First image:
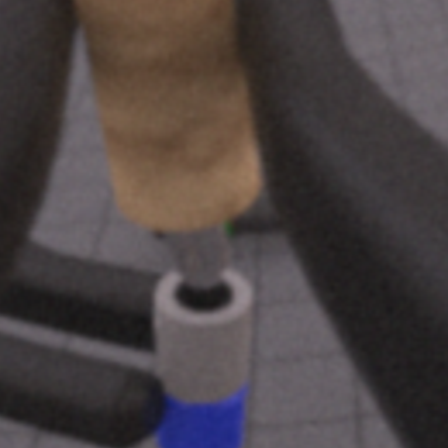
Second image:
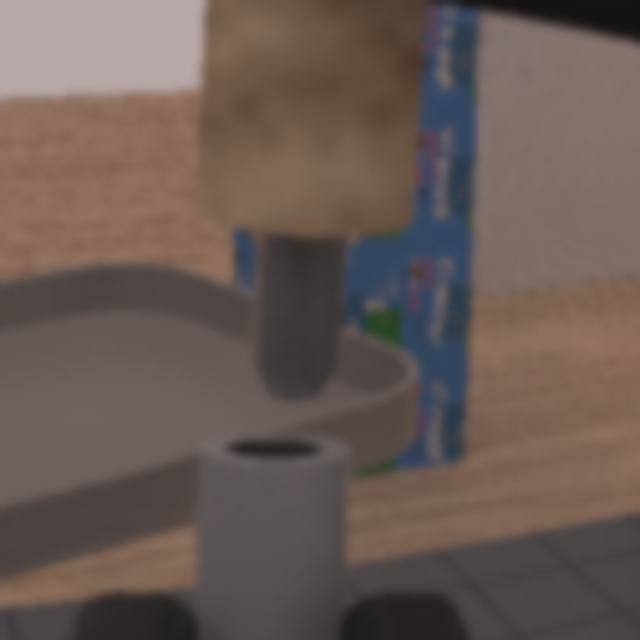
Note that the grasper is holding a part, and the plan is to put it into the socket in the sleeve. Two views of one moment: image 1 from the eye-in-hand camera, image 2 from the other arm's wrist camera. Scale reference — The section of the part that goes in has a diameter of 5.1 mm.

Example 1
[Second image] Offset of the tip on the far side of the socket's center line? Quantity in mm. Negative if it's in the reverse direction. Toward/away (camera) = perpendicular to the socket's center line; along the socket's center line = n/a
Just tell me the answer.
0
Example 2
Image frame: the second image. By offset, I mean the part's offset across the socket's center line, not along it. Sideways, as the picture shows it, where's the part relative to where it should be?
Too far right
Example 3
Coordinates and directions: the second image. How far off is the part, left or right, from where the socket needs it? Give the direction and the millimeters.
1 mm right
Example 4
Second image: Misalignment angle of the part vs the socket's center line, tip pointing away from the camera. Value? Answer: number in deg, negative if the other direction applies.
8
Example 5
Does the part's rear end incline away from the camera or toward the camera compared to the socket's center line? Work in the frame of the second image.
Toward
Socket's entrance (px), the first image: (203, 294)
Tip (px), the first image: (204, 277)
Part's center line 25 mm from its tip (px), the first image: (163, 50)
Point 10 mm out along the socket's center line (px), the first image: (205, 215)
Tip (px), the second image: (293, 391)
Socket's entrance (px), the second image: (273, 448)
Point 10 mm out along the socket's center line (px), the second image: (277, 276)
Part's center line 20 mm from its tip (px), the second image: (313, 45)
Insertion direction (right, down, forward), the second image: [-0.02, 0.99, -0.11]
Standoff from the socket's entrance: 3 mm
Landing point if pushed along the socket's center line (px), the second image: (292, 447)
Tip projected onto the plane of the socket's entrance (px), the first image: (203, 301)
